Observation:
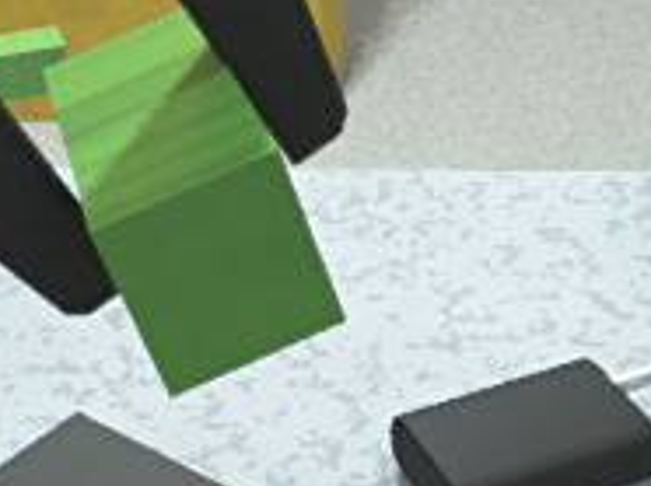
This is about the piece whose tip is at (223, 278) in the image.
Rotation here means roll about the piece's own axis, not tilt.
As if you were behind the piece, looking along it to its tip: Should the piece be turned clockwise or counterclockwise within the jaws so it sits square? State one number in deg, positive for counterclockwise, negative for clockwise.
-12

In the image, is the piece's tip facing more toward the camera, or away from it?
toward

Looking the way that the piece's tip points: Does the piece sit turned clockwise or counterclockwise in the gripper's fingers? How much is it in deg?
counterclockwise, 12°

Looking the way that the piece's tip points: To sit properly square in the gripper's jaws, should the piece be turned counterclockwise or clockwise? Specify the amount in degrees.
clockwise, 12°

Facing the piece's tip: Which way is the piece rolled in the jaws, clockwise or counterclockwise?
clockwise
